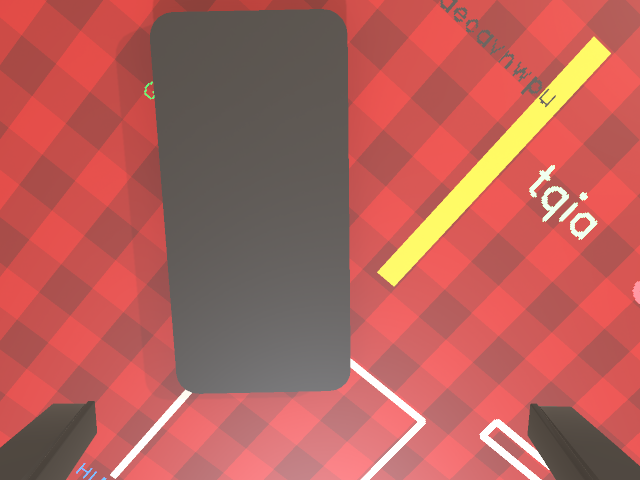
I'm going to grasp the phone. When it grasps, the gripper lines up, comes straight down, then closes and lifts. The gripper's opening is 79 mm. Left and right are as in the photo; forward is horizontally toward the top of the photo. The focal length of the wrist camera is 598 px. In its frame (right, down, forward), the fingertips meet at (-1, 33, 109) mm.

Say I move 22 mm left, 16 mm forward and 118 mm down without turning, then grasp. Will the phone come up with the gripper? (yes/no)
yes

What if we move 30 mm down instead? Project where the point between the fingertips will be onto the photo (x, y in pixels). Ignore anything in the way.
(313, 353)

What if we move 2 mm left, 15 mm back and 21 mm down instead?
(305, 429)
